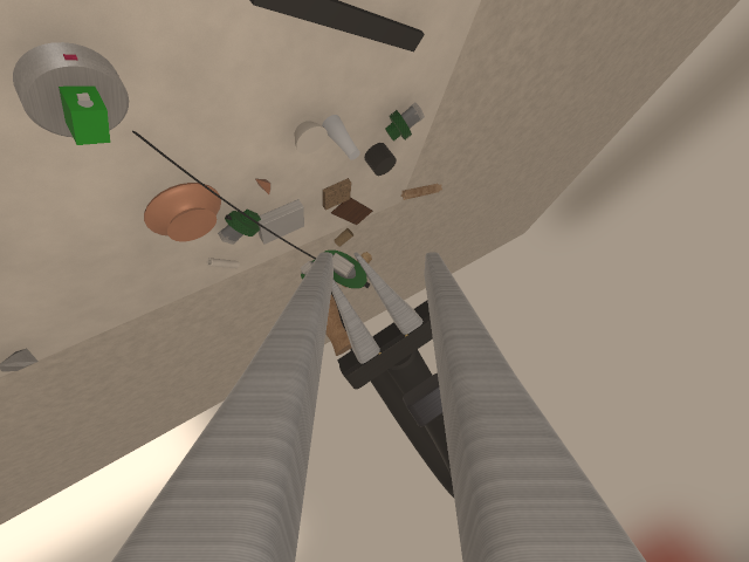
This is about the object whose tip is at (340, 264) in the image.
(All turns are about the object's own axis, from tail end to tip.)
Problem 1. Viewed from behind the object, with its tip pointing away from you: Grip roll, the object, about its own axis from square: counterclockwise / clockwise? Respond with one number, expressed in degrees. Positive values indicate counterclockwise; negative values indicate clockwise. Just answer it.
-23
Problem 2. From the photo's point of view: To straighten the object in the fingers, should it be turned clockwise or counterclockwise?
Clockwise
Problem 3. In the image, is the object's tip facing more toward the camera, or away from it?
Toward
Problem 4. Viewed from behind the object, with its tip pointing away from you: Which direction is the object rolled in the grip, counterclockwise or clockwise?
Clockwise
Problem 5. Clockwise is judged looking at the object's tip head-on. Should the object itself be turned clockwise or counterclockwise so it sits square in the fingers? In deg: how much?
23 deg clockwise
